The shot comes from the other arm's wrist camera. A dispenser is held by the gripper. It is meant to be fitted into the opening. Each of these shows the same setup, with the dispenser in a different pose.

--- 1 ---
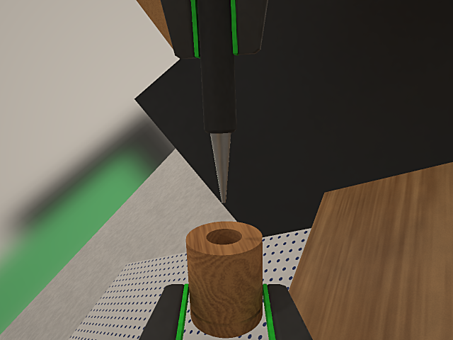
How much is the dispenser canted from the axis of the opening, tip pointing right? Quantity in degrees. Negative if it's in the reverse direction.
1

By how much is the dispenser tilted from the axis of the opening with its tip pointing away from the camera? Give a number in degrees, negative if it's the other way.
-5

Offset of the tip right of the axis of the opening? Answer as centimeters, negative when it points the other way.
0.02
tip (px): (223, 202)
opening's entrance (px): (224, 236)
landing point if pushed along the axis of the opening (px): (224, 236)
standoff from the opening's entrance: 1.20 cm

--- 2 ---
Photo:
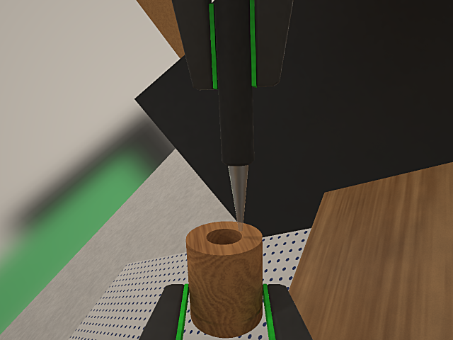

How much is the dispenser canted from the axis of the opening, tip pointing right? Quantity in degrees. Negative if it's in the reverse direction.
1

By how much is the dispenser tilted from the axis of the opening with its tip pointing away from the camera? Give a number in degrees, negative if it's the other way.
-2

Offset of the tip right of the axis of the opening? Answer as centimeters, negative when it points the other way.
0.56
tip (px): (240, 230)
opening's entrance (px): (224, 236)
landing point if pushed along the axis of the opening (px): (240, 236)
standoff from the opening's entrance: 0.22 cm

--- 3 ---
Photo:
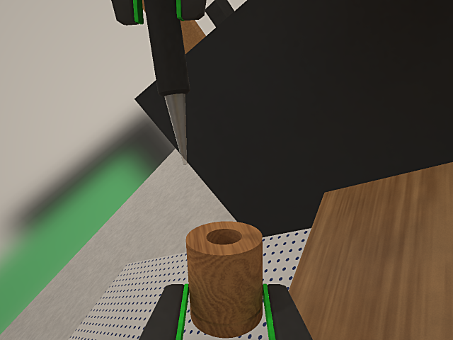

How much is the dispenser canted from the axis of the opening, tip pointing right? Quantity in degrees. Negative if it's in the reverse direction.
5

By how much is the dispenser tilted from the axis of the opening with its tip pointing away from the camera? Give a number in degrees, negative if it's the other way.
-7

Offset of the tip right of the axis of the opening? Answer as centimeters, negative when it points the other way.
-1.18
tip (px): (185, 164)
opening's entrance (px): (224, 236)
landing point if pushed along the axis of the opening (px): (189, 231)
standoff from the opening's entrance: 2.41 cm

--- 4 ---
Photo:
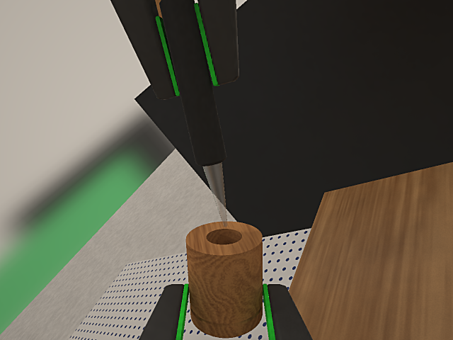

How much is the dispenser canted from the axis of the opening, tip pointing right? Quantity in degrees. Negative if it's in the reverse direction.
10

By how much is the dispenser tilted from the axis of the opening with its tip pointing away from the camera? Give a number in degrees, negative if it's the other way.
-1

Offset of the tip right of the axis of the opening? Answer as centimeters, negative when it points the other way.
0.07
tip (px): (225, 225)
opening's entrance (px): (224, 236)
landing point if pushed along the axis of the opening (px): (225, 232)
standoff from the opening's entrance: 0.23 cm

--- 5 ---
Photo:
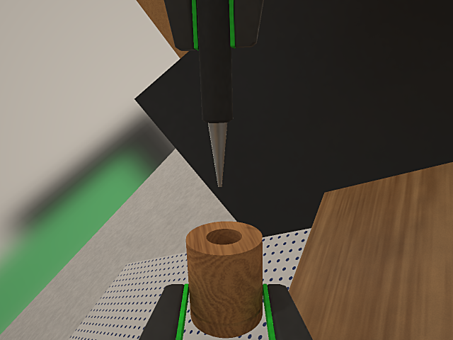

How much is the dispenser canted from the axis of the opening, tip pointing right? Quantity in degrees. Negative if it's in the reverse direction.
0

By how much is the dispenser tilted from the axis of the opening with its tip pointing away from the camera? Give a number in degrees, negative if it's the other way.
0

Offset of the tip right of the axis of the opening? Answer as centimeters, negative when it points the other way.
-0.09
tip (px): (219, 186)
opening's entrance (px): (224, 236)
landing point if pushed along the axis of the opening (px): (221, 225)
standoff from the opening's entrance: 1.47 cm

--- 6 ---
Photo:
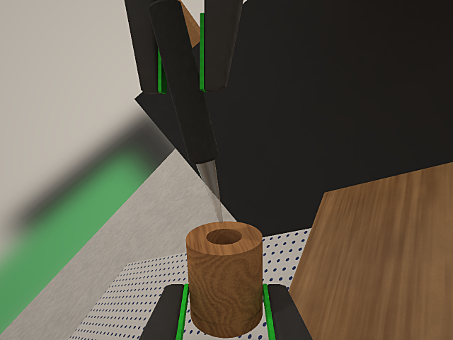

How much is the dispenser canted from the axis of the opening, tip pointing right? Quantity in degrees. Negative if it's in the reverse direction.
12

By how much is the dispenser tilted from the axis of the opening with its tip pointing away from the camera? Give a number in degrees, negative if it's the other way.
-2

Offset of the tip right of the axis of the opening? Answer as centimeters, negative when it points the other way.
-0.08
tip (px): (221, 222)
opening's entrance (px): (224, 236)
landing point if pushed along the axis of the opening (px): (221, 229)
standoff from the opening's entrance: 0.26 cm

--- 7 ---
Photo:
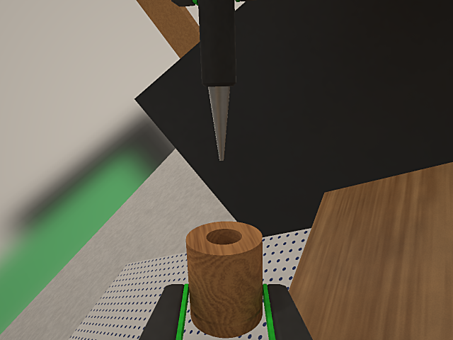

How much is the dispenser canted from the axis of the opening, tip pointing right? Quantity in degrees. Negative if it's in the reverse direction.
0

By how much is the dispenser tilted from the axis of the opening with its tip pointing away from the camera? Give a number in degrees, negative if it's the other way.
0

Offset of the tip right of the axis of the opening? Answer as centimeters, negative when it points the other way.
0.00
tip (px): (221, 160)
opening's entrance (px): (224, 236)
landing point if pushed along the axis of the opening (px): (224, 236)
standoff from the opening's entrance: 2.60 cm

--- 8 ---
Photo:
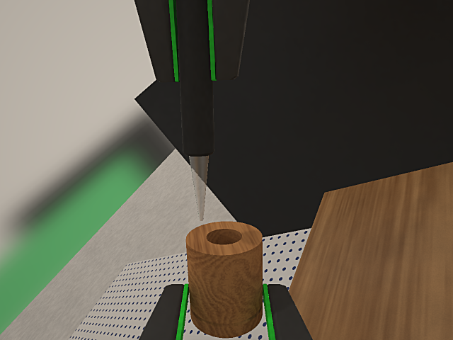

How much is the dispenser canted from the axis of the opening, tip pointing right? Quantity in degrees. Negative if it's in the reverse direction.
-1

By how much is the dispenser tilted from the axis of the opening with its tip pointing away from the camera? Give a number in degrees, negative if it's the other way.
-3

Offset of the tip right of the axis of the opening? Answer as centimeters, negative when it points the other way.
-0.75
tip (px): (201, 220)
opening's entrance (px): (224, 236)
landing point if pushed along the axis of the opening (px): (201, 233)
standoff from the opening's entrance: 0.48 cm
